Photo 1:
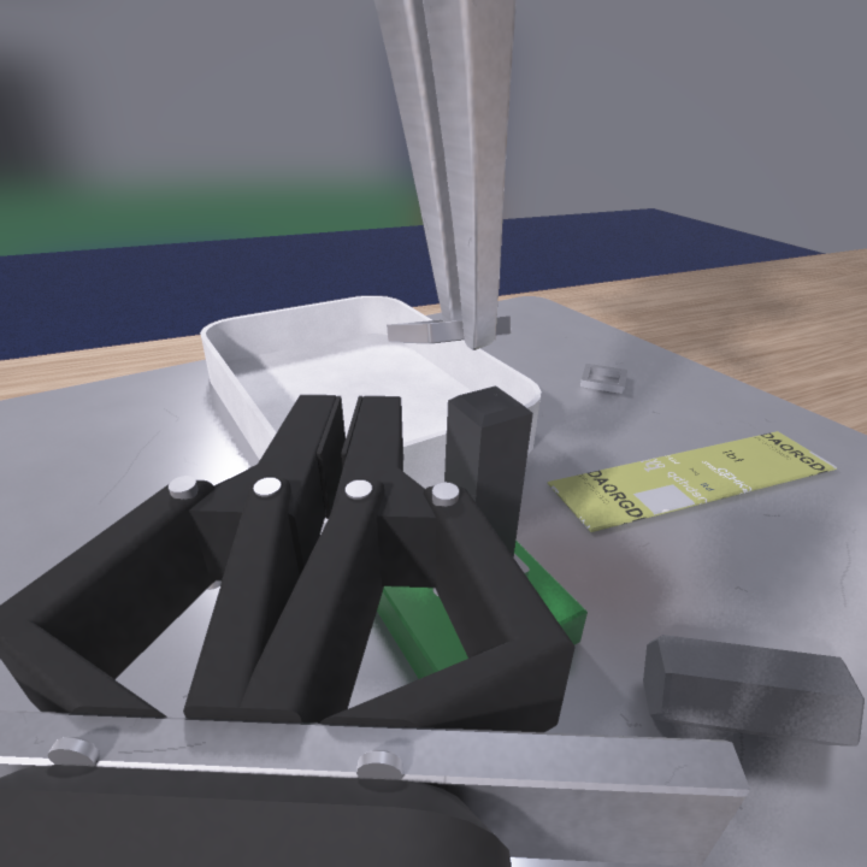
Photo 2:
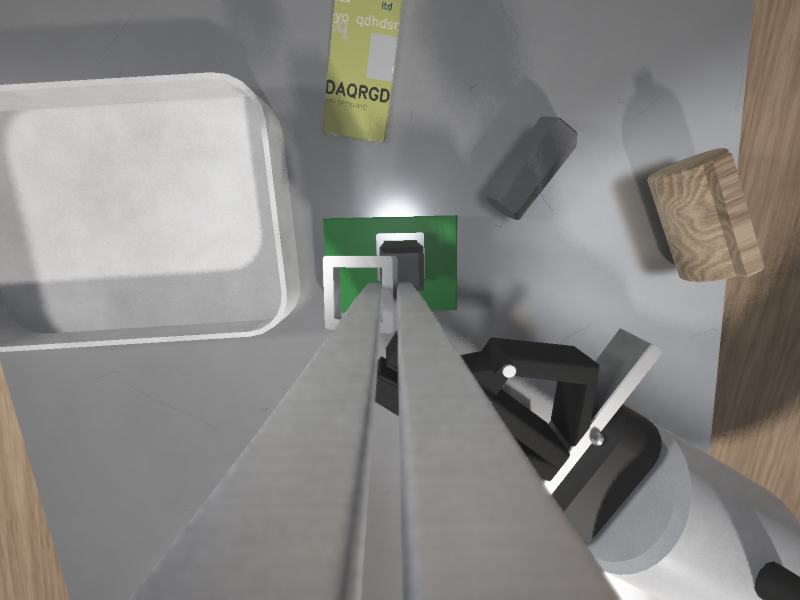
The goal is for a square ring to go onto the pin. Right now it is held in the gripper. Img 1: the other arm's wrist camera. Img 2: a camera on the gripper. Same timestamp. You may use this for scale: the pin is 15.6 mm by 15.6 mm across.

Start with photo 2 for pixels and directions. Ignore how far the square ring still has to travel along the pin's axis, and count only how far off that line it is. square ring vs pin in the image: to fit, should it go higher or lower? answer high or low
high

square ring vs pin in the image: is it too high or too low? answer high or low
low

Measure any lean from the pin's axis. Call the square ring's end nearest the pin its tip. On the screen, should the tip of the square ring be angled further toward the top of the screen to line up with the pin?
Yes

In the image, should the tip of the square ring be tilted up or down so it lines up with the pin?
up

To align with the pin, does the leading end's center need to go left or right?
right

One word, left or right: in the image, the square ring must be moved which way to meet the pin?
right

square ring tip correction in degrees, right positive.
-20

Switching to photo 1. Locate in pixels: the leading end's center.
[447, 338]

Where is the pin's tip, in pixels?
[490, 399]

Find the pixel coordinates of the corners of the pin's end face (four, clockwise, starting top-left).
[458, 395], [495, 385], [522, 404], [484, 415]

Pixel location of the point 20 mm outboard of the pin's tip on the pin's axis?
[497, 324]

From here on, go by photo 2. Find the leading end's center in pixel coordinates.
[363, 292]

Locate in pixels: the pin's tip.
[402, 269]

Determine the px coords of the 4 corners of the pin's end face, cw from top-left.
[384, 253], [418, 252], [418, 285], [386, 286]

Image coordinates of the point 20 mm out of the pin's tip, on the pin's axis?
[402, 277]

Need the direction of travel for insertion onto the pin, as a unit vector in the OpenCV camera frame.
[-0.01, -0.19, 0.98]

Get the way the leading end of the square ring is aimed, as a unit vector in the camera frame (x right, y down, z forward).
[0.32, -0.12, 0.94]

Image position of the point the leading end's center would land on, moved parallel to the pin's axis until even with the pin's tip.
[366, 286]

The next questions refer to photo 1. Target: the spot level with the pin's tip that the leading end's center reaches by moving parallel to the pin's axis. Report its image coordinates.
[446, 383]
